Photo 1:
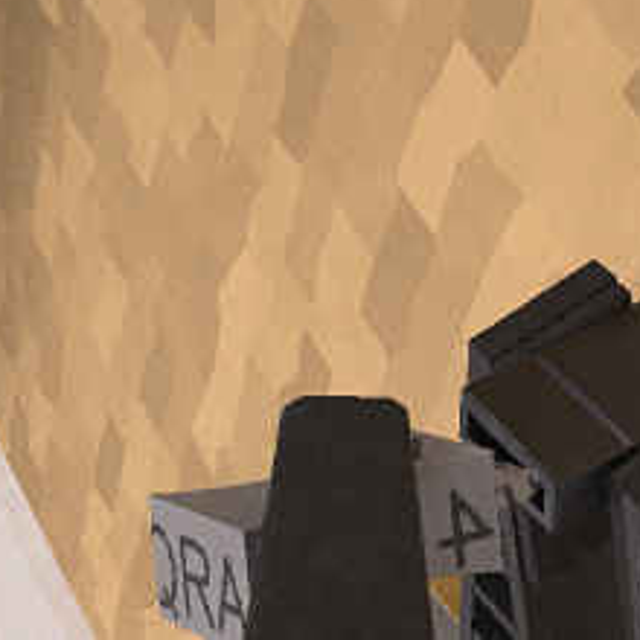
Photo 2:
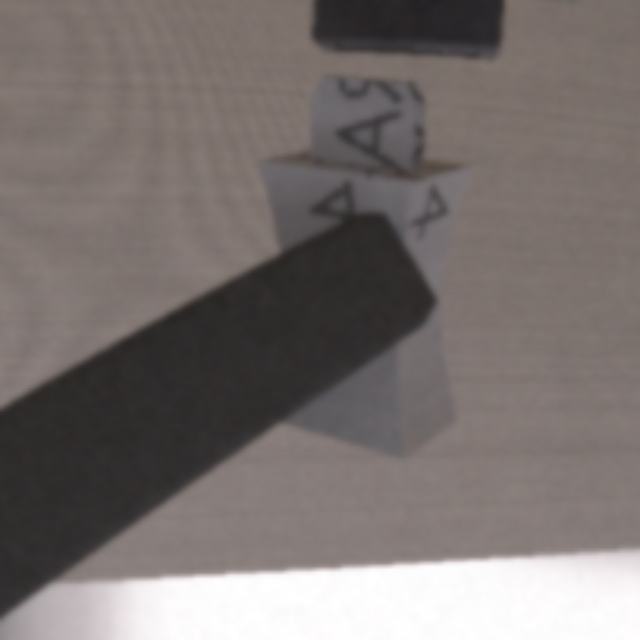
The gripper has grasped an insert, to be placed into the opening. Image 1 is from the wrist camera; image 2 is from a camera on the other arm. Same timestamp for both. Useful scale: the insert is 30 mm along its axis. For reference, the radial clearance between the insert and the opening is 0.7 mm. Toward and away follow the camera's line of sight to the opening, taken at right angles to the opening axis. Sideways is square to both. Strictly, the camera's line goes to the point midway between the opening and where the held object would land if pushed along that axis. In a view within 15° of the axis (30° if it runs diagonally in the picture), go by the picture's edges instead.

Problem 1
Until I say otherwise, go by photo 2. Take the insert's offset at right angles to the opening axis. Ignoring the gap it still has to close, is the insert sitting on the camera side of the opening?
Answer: No

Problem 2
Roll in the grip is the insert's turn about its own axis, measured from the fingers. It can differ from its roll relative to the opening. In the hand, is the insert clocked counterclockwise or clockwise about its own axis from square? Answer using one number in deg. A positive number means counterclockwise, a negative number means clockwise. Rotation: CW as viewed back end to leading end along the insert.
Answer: 28

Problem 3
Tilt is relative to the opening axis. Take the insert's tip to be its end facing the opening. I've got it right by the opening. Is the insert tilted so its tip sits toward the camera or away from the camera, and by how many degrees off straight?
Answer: Tip toward the camera, 11°

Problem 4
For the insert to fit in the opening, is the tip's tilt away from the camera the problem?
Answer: No

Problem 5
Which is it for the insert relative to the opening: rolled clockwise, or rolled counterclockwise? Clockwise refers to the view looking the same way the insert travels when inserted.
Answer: Counterclockwise

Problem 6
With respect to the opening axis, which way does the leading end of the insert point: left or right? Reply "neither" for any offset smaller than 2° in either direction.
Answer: neither

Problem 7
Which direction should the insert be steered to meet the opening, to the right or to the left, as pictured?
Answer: It should be steered to the right.

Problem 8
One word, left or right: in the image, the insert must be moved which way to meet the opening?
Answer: right
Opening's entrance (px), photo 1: [504, 461]
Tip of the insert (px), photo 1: [508, 471]
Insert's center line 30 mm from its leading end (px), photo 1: [201, 575]
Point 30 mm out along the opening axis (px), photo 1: [204, 616]
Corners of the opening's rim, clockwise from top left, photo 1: [467, 409], [545, 488], [543, 515], [466, 435]
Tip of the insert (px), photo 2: [368, 79]
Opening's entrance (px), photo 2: [407, 51]
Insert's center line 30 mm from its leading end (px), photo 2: [359, 417]
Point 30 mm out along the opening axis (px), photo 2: [386, 423]
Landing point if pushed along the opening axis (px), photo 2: [369, 53]
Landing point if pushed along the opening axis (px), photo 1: [527, 461]

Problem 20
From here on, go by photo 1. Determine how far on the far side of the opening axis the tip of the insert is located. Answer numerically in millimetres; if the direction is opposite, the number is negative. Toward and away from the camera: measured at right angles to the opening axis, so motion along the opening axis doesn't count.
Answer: -3.9

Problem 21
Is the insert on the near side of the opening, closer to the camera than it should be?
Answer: Yes

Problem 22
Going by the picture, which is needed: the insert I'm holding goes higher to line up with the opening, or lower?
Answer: higher
